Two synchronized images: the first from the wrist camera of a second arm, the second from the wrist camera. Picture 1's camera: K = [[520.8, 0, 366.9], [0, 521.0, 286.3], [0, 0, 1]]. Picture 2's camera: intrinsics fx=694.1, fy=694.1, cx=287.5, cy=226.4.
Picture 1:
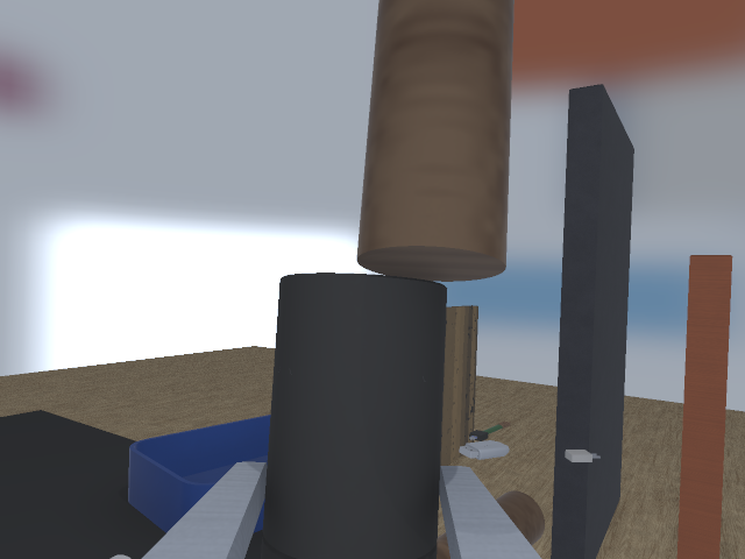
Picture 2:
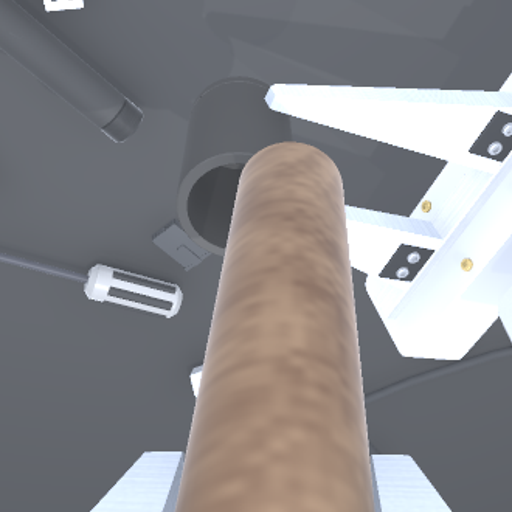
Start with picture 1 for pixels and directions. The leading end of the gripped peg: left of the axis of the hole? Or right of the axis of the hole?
Right
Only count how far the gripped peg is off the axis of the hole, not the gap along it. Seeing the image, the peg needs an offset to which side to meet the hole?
The left
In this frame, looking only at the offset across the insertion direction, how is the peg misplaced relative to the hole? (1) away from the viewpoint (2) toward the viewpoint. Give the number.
2
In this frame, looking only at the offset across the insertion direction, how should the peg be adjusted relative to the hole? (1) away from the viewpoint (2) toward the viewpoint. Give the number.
1
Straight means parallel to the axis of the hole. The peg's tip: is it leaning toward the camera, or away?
toward
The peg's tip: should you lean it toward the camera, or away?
away
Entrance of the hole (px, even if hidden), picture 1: (363, 283)
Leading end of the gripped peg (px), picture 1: (430, 266)
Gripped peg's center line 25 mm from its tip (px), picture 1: (437, 136)
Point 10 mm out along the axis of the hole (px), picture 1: (366, 232)
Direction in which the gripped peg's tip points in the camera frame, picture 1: [-0.08, 0.98, -0.19]
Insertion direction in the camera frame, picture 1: [-0.05, 0.99, -0.09]
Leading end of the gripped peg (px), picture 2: (290, 190)
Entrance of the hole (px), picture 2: (238, 208)
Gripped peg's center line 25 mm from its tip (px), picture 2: (288, 241)
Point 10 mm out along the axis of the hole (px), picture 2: (238, 230)
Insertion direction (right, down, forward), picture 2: [-0.05, -0.55, 0.83]
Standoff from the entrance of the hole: 3 mm
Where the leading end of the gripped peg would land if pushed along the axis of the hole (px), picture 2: (290, 184)
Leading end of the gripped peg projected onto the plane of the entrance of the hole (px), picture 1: (429, 281)
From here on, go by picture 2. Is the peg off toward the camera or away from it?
toward
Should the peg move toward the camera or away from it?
away
